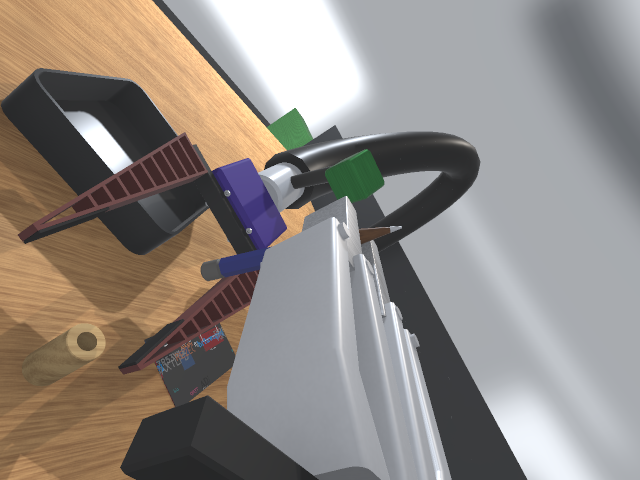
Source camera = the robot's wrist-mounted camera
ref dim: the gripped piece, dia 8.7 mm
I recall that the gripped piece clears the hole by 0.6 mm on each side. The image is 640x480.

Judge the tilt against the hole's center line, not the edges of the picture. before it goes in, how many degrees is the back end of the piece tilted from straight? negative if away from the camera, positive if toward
-6°
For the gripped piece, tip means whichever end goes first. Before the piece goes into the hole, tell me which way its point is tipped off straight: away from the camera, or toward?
Toward
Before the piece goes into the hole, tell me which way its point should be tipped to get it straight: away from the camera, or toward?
Away
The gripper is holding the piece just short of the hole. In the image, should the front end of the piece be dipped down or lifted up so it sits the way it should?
down
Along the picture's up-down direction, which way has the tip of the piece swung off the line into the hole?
Upward
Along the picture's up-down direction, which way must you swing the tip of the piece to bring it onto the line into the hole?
Downward
